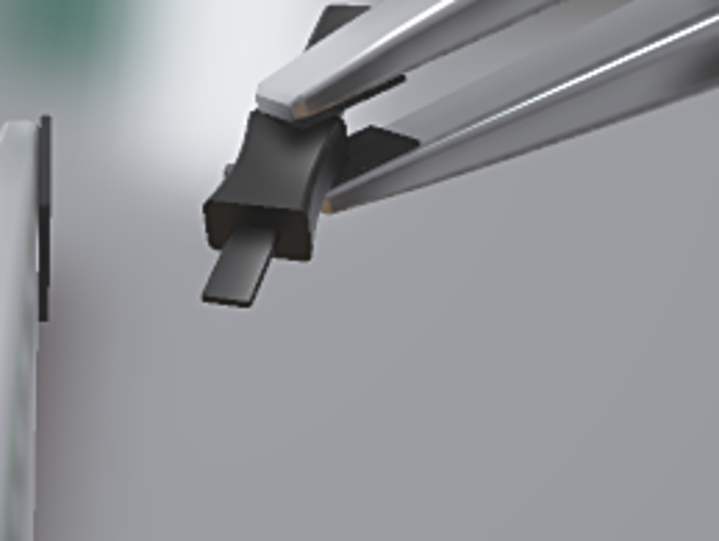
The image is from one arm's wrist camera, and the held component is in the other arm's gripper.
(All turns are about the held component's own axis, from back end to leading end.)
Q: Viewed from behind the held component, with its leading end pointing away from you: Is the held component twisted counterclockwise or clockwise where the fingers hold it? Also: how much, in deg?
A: 10 degrees counterclockwise

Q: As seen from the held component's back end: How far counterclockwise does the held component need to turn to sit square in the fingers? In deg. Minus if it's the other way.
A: -10

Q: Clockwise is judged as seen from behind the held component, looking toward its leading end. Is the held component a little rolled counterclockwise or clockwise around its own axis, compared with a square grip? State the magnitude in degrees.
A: 10 degrees counterclockwise
